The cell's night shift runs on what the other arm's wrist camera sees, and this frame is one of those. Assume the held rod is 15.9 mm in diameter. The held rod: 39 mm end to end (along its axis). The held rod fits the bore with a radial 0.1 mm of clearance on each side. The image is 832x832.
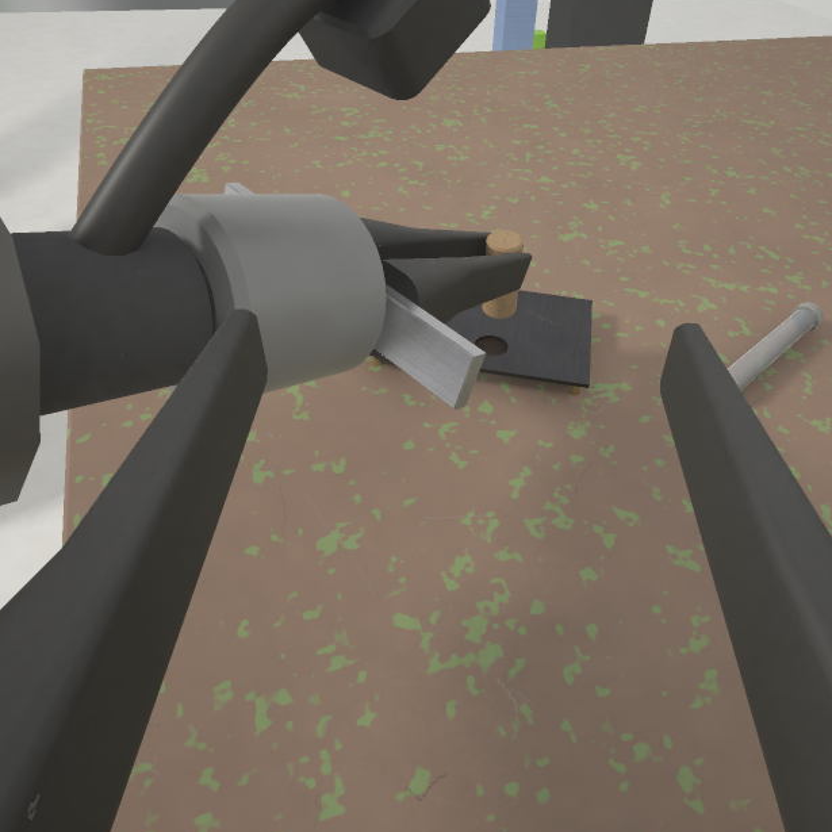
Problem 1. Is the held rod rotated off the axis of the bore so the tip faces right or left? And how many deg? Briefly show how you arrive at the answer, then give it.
Tip at [499, 309]
30 mm back along its center line: [503, 255]
If it were straight, that would be at [505, 252]
The difference has a component of 1.1 px left
At about 2.3 px/mm, that's 1.1 / 2.3 = 0.5 mm
Its tail end leans asin(0.5 / 30) = 1° that way, so its tip points right
So: right, 1°
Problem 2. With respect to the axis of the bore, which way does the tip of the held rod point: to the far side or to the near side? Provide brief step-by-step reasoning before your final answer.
Tip at [499, 309]
30 mm back along its center line: [503, 255]
If it were straight, that would be at [505, 252]
The difference has a component of 3.3 px to the near side
At about 1.17 px/mm, that's 3.3 / 1.17 = 2.8 mm
Its tail end leans asin(2.8 / 30) = 5° that way, so its tip points to the far side
So: far side
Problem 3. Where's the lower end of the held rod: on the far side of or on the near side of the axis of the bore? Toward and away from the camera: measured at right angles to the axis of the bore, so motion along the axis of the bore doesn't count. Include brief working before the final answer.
Tip at [499, 309], bore at [491, 345]
Gap along the axis ≈ 19.6 mm
Pushed straight in, it lands at [495, 342]
Its miss has a component of 3.5 px to the far side
Scale that way ≈ 1.27 px/mm
Offset = 3.5 / 1.27 = 2.8 mm
So: far side
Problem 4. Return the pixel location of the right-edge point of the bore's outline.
[508, 347]
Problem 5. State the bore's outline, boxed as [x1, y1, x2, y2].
[474, 335, 508, 356]
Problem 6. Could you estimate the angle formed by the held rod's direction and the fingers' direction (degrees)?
68°
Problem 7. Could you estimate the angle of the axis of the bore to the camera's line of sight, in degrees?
52°
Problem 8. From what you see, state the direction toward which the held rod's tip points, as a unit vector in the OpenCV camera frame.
[-0.04, 0.71, 0.70]
